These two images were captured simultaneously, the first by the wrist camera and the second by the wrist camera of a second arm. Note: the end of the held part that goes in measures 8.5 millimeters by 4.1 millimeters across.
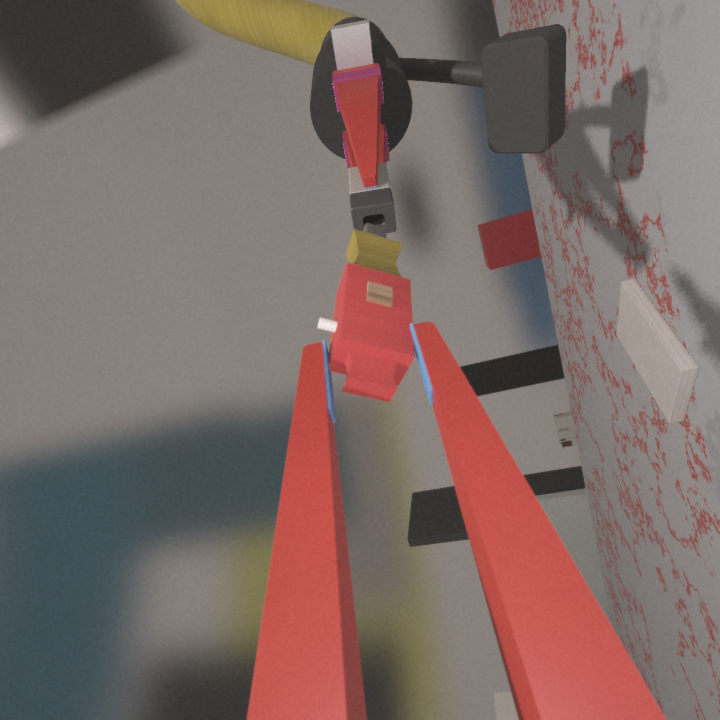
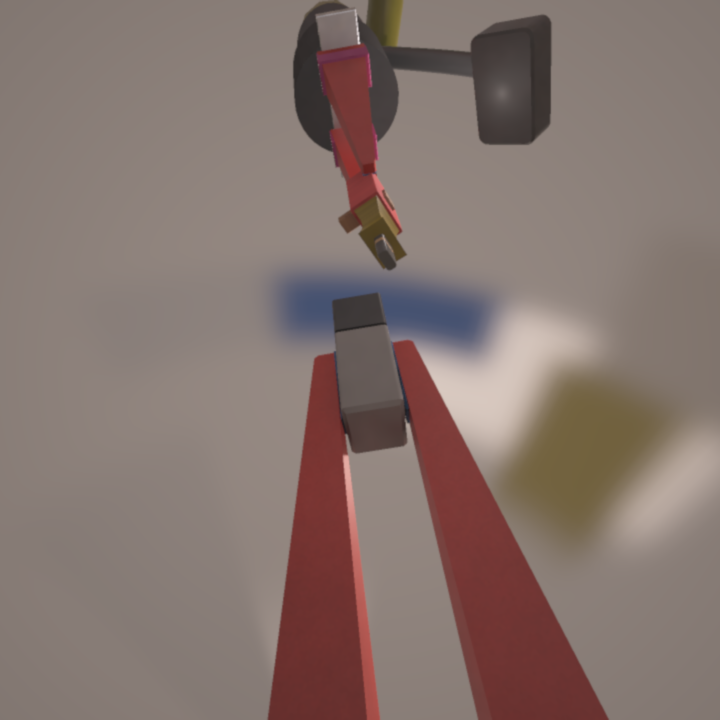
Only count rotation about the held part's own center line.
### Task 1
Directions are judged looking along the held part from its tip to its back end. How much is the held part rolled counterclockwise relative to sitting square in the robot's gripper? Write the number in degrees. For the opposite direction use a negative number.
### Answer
25

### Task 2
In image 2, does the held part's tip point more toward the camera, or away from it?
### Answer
Toward

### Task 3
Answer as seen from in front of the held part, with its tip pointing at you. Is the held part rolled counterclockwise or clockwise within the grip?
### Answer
Counterclockwise
